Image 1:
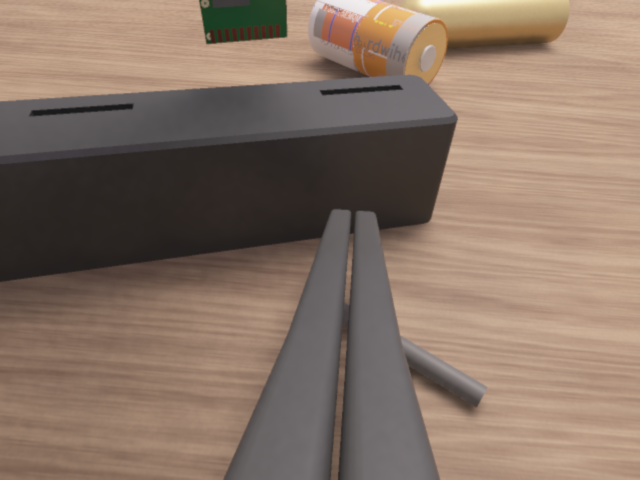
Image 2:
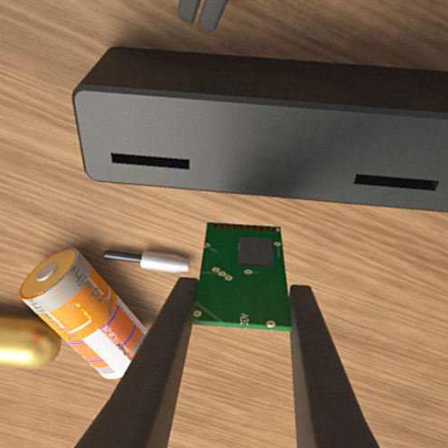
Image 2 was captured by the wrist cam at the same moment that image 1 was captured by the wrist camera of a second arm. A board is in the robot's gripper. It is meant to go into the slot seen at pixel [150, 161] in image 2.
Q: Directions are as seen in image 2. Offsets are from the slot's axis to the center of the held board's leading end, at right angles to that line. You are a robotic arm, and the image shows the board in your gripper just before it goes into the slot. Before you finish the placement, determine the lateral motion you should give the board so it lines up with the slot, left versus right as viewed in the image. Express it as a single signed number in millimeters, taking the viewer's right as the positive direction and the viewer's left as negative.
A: -32.6 mm

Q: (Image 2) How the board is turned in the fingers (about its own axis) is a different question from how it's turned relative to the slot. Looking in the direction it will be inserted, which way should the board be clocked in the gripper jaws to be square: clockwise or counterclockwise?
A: Counterclockwise

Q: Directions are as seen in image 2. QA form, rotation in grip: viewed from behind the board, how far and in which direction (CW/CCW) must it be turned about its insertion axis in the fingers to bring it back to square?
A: 2° CCW

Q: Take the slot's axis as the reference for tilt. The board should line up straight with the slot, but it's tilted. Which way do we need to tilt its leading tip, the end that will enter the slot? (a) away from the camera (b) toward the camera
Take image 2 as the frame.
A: b

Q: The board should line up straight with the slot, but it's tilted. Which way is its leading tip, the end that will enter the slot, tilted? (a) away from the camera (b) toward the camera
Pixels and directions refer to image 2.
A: a

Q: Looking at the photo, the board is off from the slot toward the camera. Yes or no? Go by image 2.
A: No

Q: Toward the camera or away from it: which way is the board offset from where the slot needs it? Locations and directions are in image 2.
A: Away
